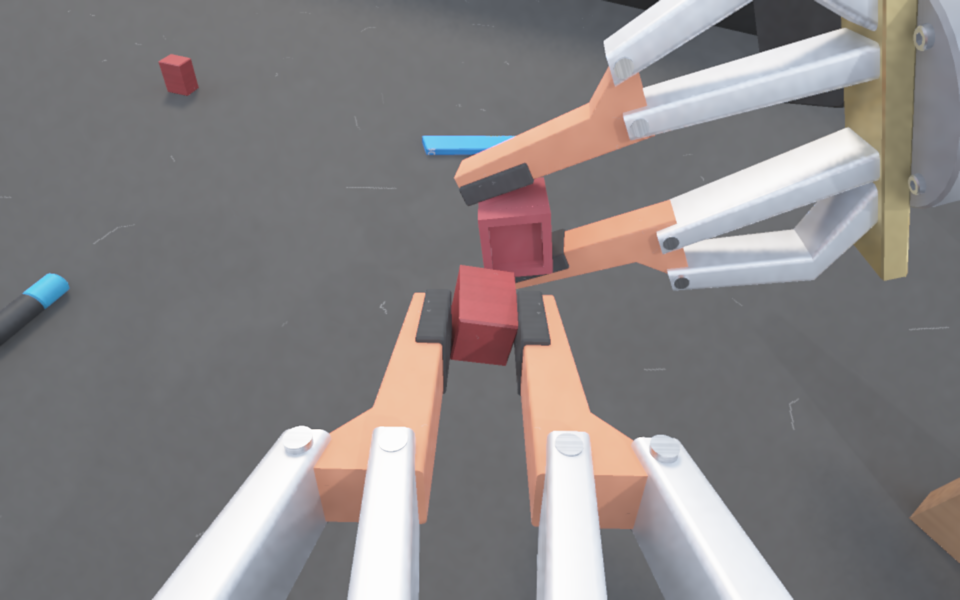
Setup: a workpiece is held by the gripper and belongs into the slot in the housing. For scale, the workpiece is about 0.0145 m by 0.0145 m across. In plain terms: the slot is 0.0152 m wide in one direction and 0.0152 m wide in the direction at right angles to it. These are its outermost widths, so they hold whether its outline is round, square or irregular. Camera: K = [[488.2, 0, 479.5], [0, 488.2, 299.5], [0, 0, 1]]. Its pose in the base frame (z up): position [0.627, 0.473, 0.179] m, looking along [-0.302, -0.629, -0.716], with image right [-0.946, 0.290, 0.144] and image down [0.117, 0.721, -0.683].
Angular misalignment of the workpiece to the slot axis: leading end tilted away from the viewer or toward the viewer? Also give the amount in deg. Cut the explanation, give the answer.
3.8 degrees toward
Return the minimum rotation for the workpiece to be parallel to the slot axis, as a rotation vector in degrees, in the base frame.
[3, -1, -3]
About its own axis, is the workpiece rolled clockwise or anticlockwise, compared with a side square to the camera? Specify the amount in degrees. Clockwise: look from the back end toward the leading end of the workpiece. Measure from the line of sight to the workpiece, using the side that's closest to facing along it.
12.7 degrees clockwise
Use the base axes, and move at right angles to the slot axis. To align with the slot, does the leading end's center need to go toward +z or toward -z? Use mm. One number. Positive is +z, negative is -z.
5.9
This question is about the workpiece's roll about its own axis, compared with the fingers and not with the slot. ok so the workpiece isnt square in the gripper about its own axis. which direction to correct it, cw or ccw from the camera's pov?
ccw
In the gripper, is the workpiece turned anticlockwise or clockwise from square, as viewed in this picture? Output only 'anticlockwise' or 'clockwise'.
clockwise
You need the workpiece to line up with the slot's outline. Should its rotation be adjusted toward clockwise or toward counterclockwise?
It should be adjusted toward counterclockwise.
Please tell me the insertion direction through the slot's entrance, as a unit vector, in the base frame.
[-0.33, -0.93, -0.14]
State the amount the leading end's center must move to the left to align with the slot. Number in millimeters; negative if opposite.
-10.1
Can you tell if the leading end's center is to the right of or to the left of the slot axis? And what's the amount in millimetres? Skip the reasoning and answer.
10.1 mm left
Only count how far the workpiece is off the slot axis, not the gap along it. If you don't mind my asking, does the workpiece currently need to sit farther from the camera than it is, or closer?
closer
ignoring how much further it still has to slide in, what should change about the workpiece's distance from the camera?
make it closer
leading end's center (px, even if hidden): [481, 288]
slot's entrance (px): [516, 247]
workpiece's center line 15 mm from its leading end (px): [483, 326]
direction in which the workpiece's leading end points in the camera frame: [-0.02, -0.66, 0.75]
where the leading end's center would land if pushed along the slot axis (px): [482, 260]
